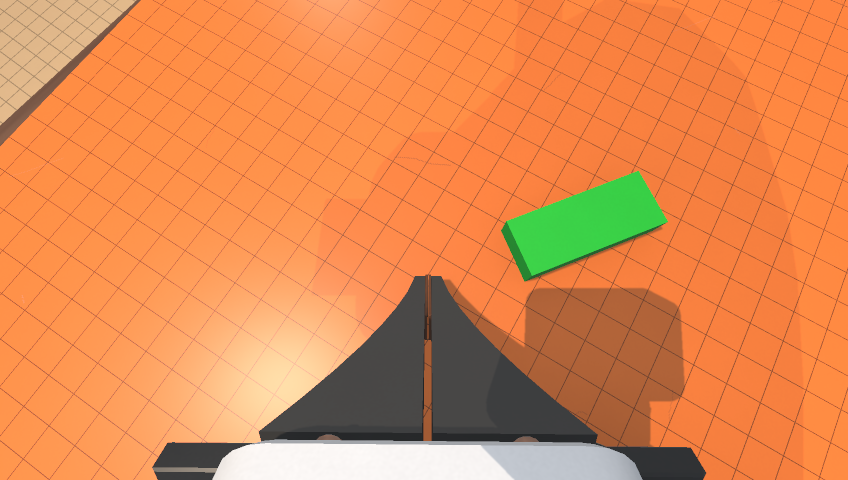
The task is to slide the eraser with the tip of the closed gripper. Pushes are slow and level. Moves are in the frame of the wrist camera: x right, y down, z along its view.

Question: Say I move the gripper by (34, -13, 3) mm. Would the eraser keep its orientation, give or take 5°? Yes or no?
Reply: Yes
